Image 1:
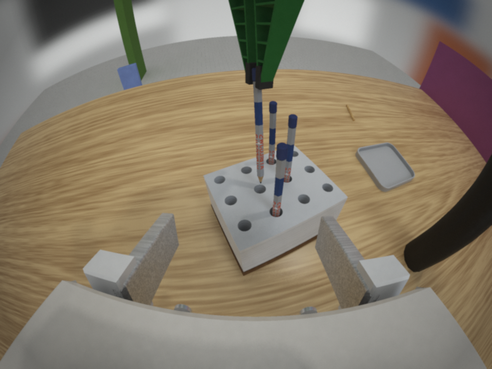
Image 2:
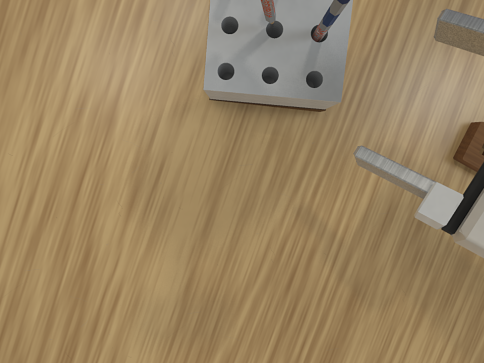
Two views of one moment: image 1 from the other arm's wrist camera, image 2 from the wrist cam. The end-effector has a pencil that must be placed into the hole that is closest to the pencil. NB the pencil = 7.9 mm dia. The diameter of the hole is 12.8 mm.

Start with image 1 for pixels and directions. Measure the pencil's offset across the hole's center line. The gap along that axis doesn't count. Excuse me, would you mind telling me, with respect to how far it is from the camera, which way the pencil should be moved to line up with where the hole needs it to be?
Nearer the camera
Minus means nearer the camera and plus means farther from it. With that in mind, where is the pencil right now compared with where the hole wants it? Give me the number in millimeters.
+3 mm
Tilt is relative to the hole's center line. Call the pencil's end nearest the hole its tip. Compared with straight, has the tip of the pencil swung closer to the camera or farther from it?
closer
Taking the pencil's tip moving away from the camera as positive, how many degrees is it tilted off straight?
-11°
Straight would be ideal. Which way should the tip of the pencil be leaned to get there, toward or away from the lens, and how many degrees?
Away from the lens, 11°
